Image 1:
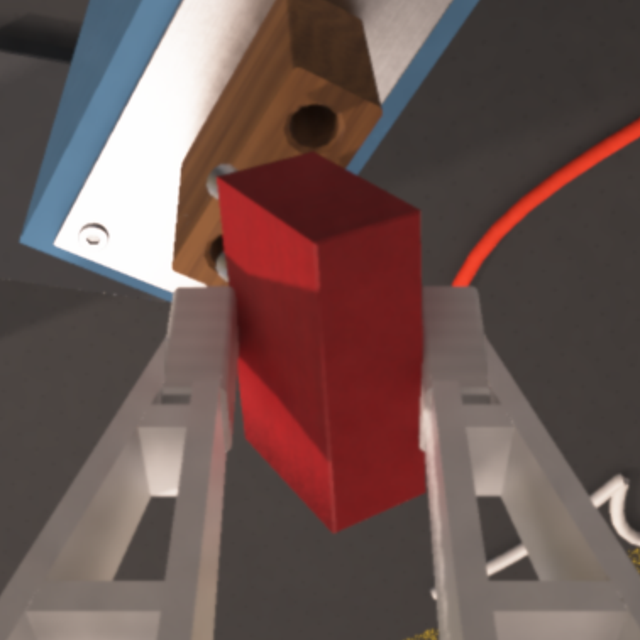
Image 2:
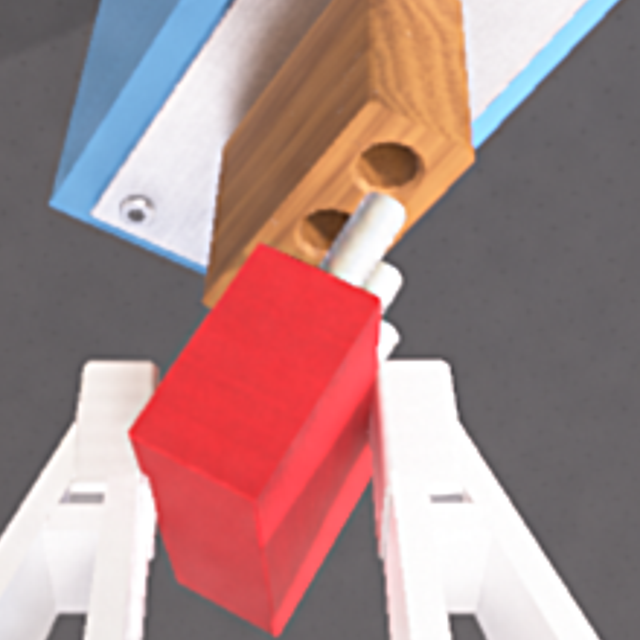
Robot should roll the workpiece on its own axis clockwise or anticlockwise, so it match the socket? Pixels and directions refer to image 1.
clockwise

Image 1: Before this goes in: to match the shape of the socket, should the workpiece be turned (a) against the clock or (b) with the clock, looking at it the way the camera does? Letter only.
b

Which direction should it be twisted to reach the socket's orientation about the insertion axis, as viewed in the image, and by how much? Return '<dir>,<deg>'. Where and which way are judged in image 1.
clockwise,30.5

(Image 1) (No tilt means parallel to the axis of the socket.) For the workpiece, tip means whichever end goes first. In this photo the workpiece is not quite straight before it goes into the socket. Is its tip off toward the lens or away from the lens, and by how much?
Away from the lens, 12.8°

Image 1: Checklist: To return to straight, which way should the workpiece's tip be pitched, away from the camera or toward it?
The tip should be pitched 12.8° toward the camera.

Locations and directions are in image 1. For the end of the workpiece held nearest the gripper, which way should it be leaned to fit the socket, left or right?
left

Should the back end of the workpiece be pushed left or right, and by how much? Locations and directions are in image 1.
Left, 26.6°

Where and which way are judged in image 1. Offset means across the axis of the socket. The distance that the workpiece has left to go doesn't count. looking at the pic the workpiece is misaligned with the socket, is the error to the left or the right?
to the left

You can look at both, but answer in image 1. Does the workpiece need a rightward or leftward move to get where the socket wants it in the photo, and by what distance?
Rightward, 6 mm

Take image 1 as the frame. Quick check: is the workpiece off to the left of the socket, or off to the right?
It's off to the left.

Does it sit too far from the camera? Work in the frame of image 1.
Yes.

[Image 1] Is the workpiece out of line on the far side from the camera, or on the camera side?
On the far side from the camera, 4 mm.
